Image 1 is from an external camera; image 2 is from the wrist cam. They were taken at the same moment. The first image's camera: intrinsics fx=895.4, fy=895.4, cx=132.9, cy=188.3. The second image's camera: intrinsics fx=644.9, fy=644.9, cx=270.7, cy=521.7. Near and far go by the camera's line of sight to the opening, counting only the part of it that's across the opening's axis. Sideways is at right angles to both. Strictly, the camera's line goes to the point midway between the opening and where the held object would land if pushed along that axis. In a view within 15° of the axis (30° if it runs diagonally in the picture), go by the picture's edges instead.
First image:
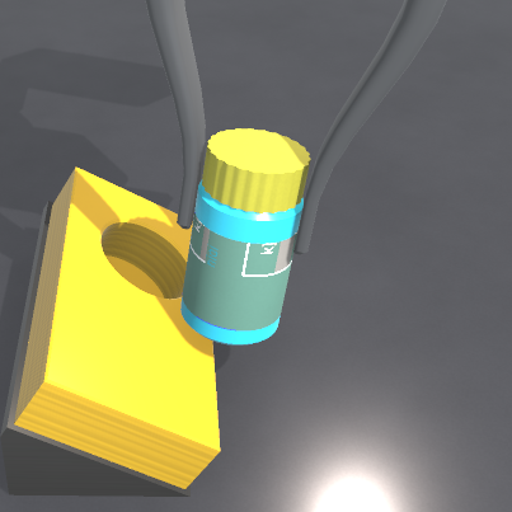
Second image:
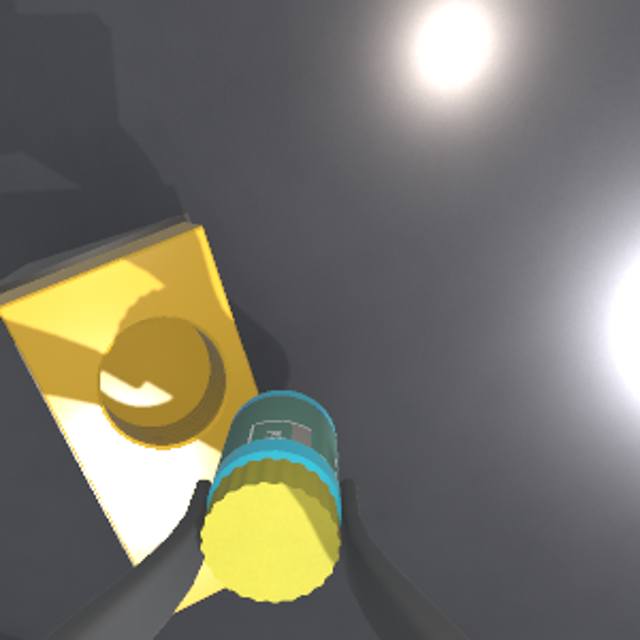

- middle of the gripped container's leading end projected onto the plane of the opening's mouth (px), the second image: [271, 430]
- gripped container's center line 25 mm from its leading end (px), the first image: [240, 250]
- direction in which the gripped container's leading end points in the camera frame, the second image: [0.06, -0.49, 0.87]
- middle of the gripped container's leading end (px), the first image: [228, 318]
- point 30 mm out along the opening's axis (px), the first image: [195, 191]
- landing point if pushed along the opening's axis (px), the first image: [214, 336]
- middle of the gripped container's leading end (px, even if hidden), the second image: [282, 439]
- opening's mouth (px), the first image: [148, 257]
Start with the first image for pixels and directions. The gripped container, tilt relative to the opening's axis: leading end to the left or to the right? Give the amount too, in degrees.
right, 24 degrees
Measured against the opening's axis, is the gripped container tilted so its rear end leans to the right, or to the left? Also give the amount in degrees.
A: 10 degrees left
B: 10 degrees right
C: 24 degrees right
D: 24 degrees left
D
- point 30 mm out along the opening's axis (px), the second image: [194, 420]
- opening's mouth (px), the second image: [165, 386]
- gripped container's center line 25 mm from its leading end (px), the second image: [278, 477]
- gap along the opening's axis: 8.5 mm
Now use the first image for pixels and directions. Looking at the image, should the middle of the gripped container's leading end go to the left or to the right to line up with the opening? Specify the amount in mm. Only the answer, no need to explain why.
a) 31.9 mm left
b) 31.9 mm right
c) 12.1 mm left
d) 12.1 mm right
a
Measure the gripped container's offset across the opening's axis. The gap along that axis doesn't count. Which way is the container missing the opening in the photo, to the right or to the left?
It's missing it to the right.
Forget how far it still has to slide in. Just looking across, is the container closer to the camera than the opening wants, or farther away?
closer
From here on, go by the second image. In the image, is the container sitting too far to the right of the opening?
Yes
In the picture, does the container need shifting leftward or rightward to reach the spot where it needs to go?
It needs shifting leftward.
